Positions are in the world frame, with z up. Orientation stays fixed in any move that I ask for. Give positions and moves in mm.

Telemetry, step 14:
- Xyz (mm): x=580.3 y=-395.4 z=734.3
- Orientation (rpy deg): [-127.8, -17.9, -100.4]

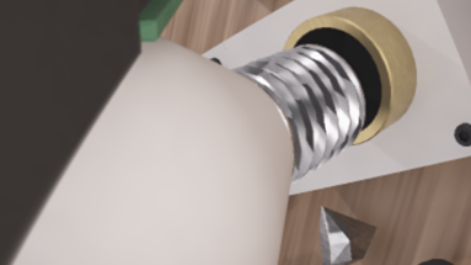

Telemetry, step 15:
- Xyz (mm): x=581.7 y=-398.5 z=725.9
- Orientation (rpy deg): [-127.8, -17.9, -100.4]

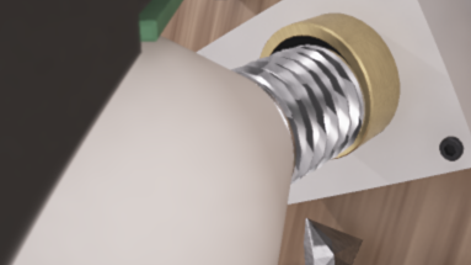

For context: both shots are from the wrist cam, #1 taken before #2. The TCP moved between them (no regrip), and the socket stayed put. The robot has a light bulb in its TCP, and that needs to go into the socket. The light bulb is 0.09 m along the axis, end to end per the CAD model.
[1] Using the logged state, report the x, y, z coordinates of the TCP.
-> x=581.7 y=-398.5 z=725.9
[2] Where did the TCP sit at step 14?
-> x=580.3 y=-395.4 z=734.3
